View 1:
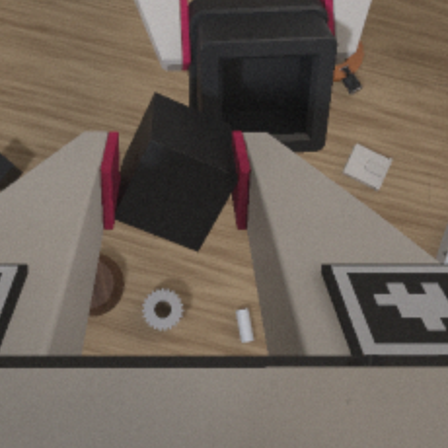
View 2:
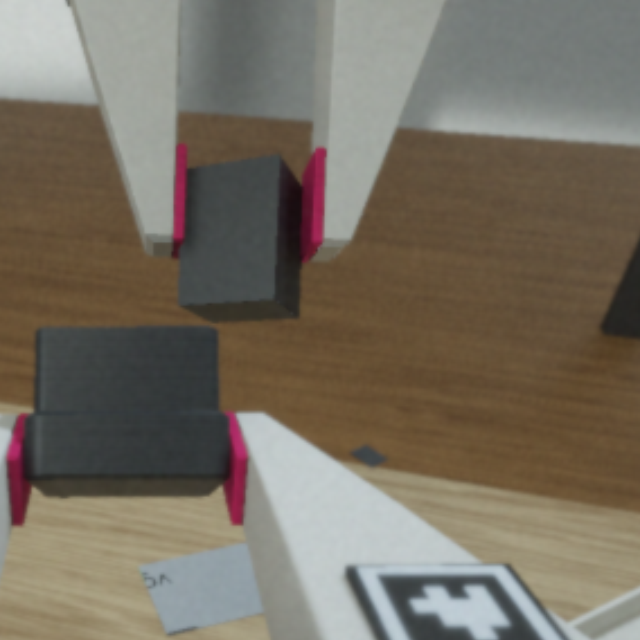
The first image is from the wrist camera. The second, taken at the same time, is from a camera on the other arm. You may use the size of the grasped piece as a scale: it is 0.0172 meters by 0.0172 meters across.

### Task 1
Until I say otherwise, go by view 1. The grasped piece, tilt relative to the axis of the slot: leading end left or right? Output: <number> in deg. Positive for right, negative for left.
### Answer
1
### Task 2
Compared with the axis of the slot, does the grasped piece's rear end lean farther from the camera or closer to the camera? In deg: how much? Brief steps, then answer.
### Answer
Leading end at [175, 142]
20 mm back along its center line: [175, 187]
If it were straight, that would be at [180, 200]
The difference has a component of 13.0 px closer to the camera
At about 4.37 px/mm, that's 13.0 / 4.37 = 3.0 mm
Its rear end leans asin(3.0 / 20) = 9° that way, so its leading end points farther from the camera
Answer: 9 degrees closer
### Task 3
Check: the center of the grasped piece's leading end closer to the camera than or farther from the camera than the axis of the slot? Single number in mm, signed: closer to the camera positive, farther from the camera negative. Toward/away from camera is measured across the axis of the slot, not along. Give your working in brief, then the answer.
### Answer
View 1: leading end at [175, 142], slot at [266, 100]
View 2: leading end at [240, 312], slot at [126, 351]
Let g be the gap along the axis, d the offset away from view 1's camera, and s the offset to the right in view 1
s ≈ -20.9 mm
In view 1 it looks 2.1 mm out along the axis: 0.51 g + 0.85 d + 0.12 s = 2.1
In view 2 it looks 6.9 mm out along the axis: 0.96 g - 0.28 d + 0.05 s = 6.9
Solving: g = 8.4 mm, d = 0.4 mm
Answer: -0.4
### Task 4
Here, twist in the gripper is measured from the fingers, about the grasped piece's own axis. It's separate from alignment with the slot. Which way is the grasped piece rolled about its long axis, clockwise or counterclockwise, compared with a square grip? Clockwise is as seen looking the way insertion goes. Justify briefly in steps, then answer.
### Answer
Across its leading end, its midline runs from [138, 127] to [212, 158]
Square in the fingers, that would run from [134, 142] to [216, 142]
So it's rolled about 25° clockwise
Answer: Clockwise
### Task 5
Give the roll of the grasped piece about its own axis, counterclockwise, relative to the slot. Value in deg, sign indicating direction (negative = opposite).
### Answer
-27
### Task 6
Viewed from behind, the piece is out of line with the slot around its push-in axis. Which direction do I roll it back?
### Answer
Counterclockwise
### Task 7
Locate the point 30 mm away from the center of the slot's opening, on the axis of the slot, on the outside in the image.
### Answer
[293, 181]
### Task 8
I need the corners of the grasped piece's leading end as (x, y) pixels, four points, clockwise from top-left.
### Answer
[154, 91], [230, 124], [194, 190], [122, 160]
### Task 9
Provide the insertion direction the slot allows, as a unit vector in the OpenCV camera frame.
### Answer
[-0.06, -0.56, 0.82]
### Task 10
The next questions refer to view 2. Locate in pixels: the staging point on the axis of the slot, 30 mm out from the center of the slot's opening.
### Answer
[125, 188]
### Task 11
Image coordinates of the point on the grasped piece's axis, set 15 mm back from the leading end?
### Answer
[243, 229]
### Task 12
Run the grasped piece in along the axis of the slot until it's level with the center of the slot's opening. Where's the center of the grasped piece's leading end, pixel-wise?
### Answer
[241, 358]
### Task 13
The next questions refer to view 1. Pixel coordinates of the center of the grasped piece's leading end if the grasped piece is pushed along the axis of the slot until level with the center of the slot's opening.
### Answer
[173, 122]
